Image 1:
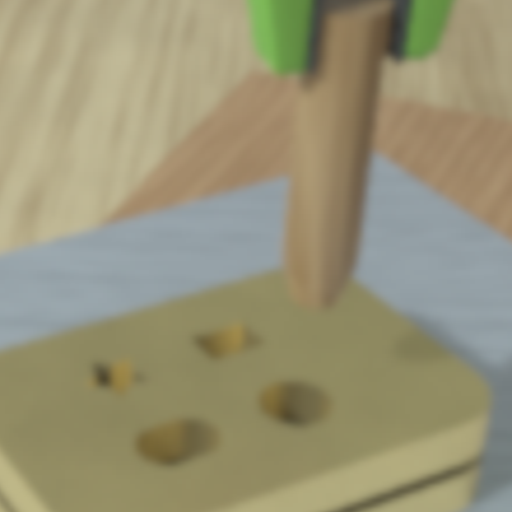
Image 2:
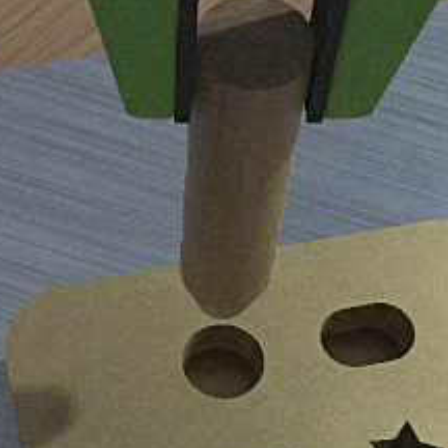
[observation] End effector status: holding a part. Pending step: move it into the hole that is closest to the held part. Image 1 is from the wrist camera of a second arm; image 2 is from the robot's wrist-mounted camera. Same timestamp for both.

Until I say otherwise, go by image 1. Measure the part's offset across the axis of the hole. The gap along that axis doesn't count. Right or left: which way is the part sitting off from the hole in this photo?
right

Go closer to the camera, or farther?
Closer.
